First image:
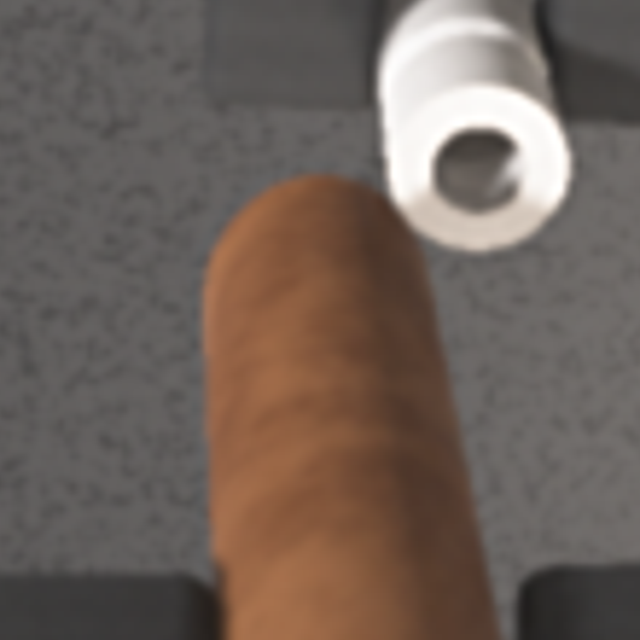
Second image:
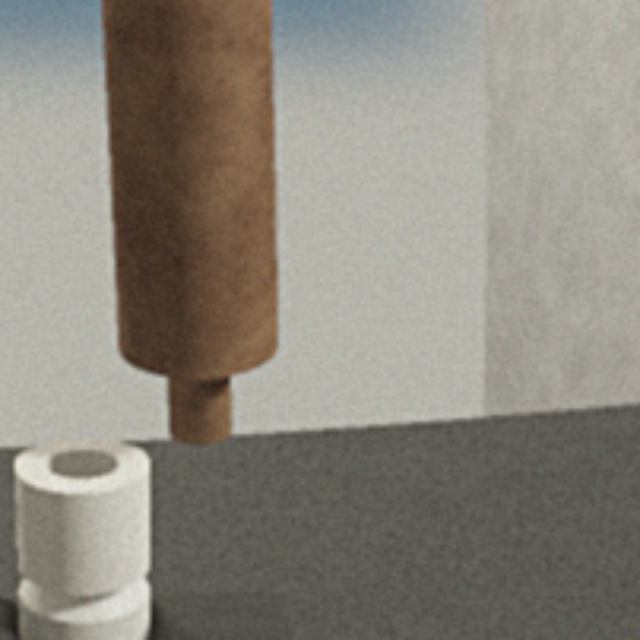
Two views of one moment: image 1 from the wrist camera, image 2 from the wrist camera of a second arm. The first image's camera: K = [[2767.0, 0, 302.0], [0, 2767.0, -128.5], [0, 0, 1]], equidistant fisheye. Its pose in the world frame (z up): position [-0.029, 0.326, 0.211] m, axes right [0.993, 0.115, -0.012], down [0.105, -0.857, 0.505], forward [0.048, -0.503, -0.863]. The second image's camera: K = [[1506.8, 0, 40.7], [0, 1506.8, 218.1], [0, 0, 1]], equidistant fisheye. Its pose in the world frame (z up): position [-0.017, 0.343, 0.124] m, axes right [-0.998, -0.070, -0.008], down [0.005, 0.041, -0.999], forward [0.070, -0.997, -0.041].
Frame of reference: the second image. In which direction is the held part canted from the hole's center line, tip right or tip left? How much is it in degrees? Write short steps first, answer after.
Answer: Tip at (200, 433)
20 mm back along its center line: (191, 136)
If it were straight, that would be at (202, 136)
The difference has a component of 11.2 px left
At about 16.0 px/mm, that's 11.2 / 16.0 = 0.7 mm
Its back end leans asin(0.7 / 20) = 2° that way, so its tip points right
Answer: Right, 2°

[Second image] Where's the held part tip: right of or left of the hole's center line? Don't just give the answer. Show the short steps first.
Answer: Tip at (200, 433), hole at (82, 464)
Gap along the axis ≈ 0.2 mm
Pushed straight in, it lands at (200, 436)
Its miss has a component of 118.0 px right
Scale that way ≈ 15.41 px/mm
Offset = 118.0 / 15.41 = 7.7 mm
Answer: Right

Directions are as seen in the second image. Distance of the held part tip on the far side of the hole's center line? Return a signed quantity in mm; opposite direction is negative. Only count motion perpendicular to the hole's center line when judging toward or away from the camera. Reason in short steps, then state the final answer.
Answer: The second image: tip at (200, 433), hole at (82, 464)
The first image: tip at (310, 240), hole at (479, 169)
Let g be the gap along the axis, d the offset away from the second image's camera, and s the offset to the right in the second image
s ≈ 7.7 mm
In the second image it looks 1.9 mm out along the axis: 0.91 g + 0.41 d - 0.02 s = 1.9
In the first image it looks 1.9 mm out along the axis: 0.41 g + 0.87 d - 0.27 s = 1.9
Solving: g = 0.2 mm, d = 4.5 mm
Answer: 4.5
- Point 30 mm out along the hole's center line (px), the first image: (535, 486)
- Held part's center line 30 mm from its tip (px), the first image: (349, 577)
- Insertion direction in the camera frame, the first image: [-0.01, -0.30, 0.95]
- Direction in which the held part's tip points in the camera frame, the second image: [0.06, 0.97, 0.25]
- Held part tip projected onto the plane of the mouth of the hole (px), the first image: (309, 238)

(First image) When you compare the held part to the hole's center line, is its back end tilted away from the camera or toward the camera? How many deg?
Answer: Away, 1°
